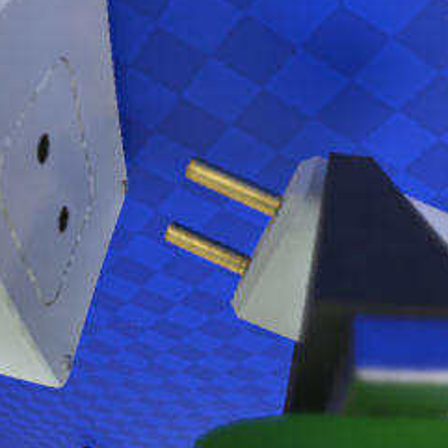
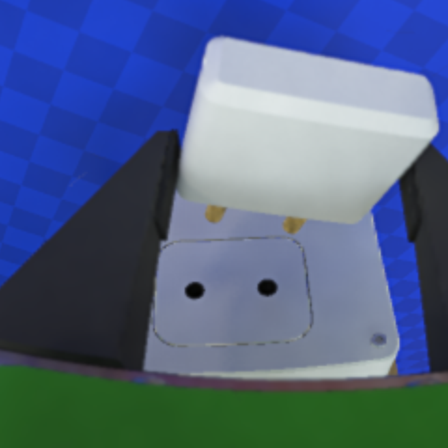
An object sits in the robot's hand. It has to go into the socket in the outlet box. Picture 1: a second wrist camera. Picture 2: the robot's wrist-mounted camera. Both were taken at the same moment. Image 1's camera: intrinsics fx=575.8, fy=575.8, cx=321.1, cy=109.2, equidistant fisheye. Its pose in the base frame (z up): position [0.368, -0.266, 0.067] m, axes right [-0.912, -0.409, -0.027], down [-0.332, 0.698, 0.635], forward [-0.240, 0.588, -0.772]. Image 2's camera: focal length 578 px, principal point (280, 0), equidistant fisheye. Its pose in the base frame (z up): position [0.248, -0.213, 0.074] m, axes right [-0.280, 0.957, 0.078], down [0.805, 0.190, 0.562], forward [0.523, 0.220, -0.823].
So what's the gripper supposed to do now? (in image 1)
Tilt the object's back end 18 degrees up in the image and 4 degrees closer to the camera, pivoting on its tip. Twist it 5 degrees counterclockwise, as seen from its back end. Shift the object 1.1 mm down in the image and 9.9 mm closer to the camera. Then push it straight in.
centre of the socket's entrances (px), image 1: (53, 186)
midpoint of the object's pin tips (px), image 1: (177, 199)
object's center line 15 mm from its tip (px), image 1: (248, 232)
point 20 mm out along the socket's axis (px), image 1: (157, 202)
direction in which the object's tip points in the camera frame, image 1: [-0.91, -0.42, -0.07]
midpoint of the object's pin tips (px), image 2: (252, 221)
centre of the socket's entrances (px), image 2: (231, 289)
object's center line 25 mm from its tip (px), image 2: (278, 174)
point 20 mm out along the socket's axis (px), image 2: (224, 251)
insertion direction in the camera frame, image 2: [0.01, 0.83, 0.56]
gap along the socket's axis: 21.8 mm
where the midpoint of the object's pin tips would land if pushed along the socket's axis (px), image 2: (256, 265)
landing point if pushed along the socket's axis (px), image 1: (72, 183)

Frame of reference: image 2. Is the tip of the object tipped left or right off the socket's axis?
left
